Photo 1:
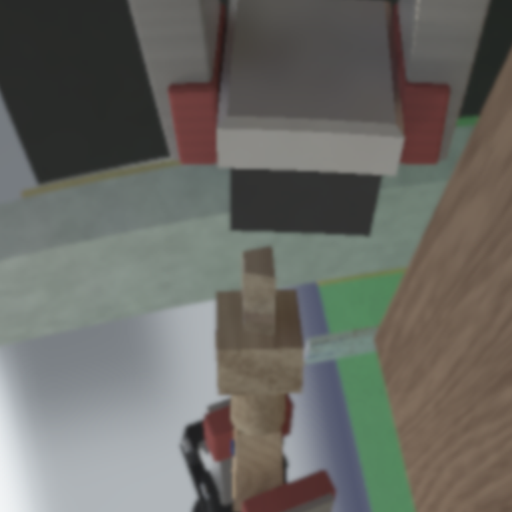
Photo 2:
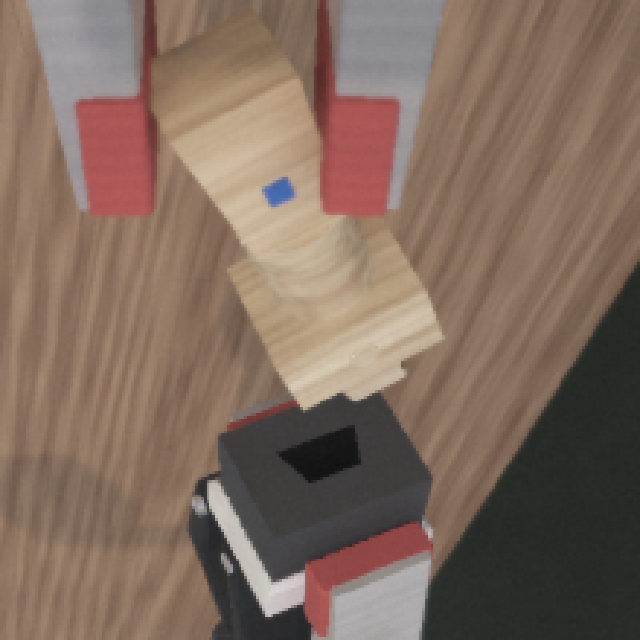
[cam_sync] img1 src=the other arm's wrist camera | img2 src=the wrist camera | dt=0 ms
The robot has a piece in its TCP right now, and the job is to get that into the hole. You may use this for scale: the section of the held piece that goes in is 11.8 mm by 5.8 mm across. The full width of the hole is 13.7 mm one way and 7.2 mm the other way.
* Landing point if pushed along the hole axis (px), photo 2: [355, 482]
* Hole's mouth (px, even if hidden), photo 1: [300, 167]

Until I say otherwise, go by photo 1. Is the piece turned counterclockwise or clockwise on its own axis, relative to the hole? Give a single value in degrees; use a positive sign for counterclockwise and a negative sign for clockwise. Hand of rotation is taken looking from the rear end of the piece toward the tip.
-4

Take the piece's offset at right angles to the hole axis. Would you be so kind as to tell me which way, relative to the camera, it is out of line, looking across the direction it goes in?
Away from the camera

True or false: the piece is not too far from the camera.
False
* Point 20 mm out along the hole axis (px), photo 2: [333, 380]

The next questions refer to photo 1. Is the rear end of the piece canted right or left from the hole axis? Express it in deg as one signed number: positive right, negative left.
2

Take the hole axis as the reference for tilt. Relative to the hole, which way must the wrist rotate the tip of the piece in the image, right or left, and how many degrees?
Right, 2 degrees
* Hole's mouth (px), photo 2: [325, 455]
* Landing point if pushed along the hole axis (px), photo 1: [262, 156]
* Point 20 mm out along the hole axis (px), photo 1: [294, 244]
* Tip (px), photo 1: [258, 261]
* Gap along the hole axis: 28 mm
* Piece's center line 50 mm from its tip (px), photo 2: [255, 151]
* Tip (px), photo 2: [371, 374]
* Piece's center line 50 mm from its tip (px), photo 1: [257, 450]

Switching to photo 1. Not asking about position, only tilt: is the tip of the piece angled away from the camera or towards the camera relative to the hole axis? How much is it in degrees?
Away, 20°

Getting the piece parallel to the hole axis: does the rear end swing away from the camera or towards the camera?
Away
